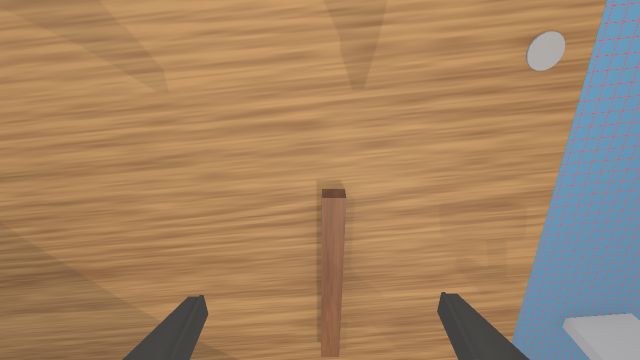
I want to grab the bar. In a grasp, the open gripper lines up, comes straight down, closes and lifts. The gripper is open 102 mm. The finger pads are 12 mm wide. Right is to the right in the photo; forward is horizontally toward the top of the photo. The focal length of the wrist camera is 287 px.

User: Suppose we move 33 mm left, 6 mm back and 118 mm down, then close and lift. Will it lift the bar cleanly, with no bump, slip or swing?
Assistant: No.
